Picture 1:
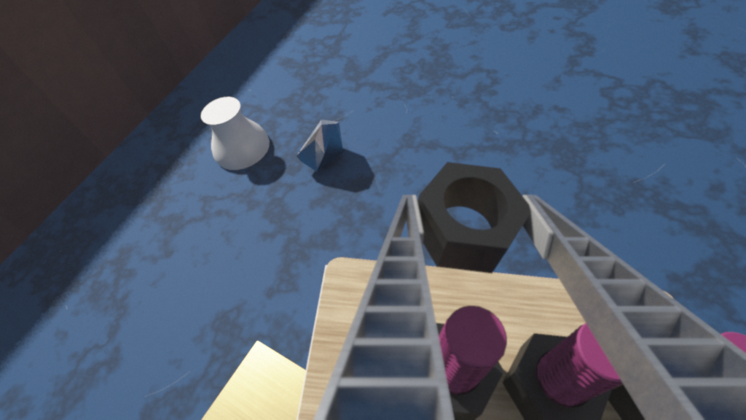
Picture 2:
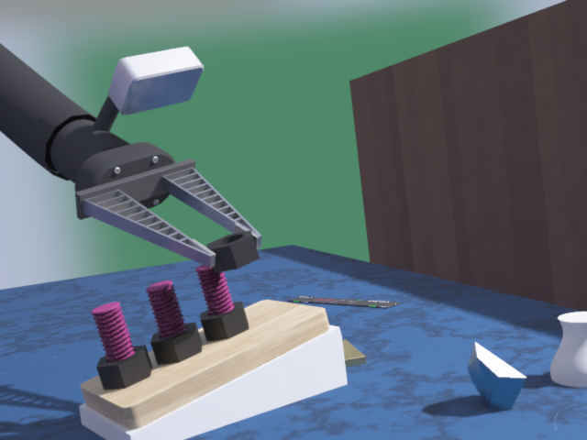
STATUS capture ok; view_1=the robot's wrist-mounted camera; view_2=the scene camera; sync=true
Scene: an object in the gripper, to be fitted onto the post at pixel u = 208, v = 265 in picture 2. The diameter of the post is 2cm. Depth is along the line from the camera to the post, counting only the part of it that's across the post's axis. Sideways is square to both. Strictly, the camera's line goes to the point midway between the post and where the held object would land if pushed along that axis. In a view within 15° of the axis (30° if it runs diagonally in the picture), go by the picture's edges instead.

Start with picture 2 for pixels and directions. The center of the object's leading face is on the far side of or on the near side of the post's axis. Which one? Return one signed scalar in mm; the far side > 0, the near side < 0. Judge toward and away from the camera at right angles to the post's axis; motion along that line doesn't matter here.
-30.7

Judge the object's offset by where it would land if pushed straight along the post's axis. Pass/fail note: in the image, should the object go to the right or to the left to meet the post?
To the left

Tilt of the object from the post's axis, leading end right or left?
right
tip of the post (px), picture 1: (476, 334)
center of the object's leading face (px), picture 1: (463, 230)
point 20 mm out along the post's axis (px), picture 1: (492, 309)
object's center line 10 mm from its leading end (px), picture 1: (470, 214)
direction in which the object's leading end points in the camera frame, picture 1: [-0.07, 0.57, 0.82]
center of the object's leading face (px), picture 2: (236, 262)
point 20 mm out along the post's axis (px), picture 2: (200, 239)
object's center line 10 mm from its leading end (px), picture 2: (232, 249)
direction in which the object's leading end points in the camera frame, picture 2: [0.29, 0.93, 0.21]
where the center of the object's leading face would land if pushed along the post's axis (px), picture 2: (237, 265)
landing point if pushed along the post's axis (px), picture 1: (461, 233)
